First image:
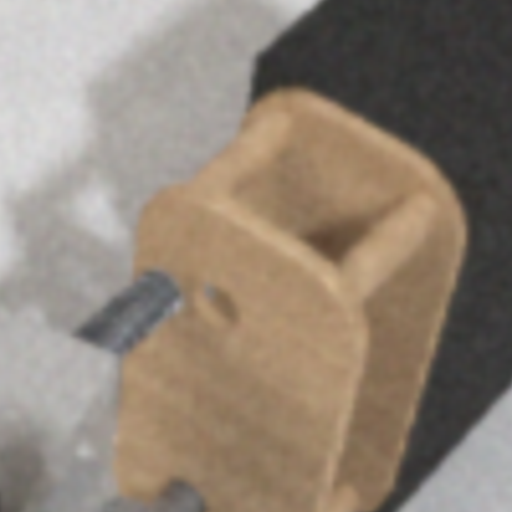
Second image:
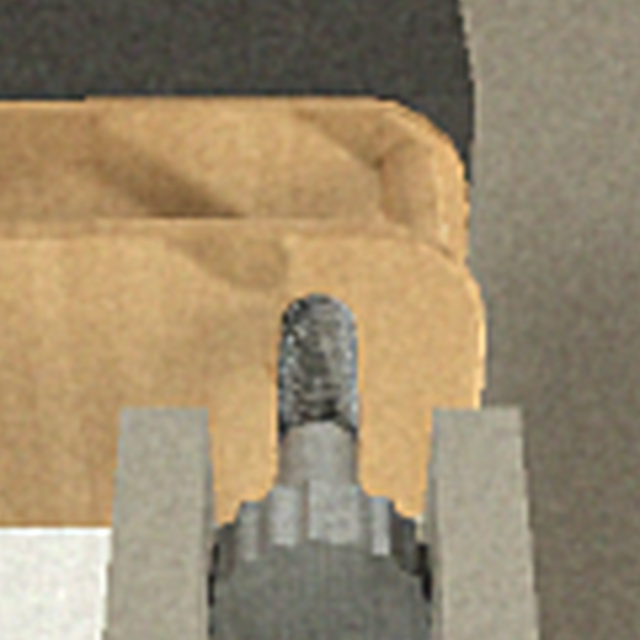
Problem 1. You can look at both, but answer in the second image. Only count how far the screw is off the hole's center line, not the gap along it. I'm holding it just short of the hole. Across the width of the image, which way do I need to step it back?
To the left.
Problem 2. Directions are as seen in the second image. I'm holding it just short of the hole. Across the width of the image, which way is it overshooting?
To the right.
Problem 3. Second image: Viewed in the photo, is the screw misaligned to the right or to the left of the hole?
Right
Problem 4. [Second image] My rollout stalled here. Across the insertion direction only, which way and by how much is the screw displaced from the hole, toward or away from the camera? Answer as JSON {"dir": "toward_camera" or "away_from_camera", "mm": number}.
{"dir": "toward_camera", "mm": 6}
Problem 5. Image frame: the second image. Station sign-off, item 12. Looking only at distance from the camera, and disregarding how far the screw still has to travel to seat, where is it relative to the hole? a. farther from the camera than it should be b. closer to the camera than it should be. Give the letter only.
b
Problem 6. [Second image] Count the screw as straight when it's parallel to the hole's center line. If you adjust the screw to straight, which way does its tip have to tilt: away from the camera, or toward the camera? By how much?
Toward the camera, 2 degrees
